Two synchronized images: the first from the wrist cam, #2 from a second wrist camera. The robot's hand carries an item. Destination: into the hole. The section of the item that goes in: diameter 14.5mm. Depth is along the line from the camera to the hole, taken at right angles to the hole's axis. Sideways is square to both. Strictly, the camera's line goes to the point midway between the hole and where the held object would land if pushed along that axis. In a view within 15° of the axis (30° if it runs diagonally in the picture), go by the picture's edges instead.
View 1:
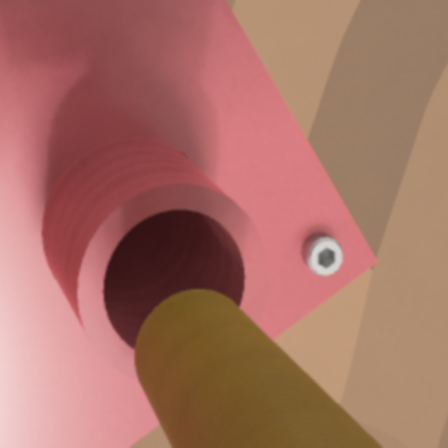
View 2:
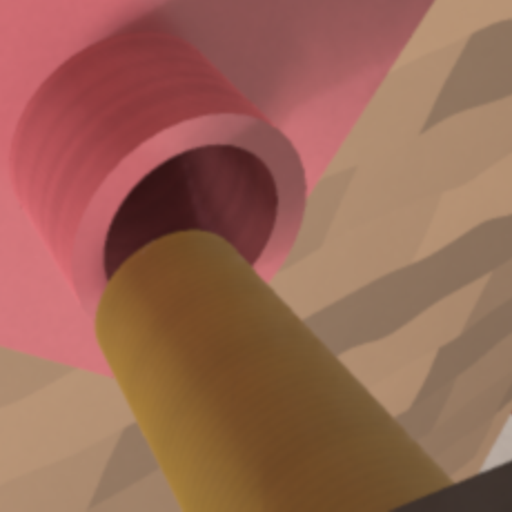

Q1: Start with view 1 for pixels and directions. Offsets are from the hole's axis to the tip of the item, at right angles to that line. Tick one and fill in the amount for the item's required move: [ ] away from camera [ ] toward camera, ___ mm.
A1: Toward camera, 3.7 mm
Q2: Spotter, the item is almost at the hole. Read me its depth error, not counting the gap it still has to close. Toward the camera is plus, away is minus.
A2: -3.7 mm
